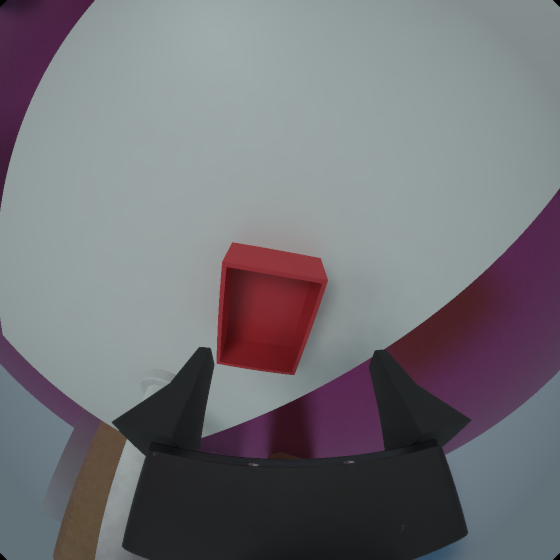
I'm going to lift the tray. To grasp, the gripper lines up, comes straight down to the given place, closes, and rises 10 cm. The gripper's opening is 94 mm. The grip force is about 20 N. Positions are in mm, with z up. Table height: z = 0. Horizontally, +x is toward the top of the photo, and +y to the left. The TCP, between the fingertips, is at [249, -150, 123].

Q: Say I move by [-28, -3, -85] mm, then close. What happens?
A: It's held firmly, and lifts cleanly.

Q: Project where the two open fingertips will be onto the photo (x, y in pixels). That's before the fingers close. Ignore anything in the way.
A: [241, 309] and [342, 311]

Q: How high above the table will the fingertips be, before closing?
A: 37 mm

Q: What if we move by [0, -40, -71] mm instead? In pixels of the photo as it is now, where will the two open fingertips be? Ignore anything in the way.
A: [281, 291] and [390, 294]

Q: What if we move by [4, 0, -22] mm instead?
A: [219, 325] and [364, 328]

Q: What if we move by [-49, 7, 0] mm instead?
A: [216, 400] and [345, 402]

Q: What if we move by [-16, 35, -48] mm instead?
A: [187, 323] and [306, 328]
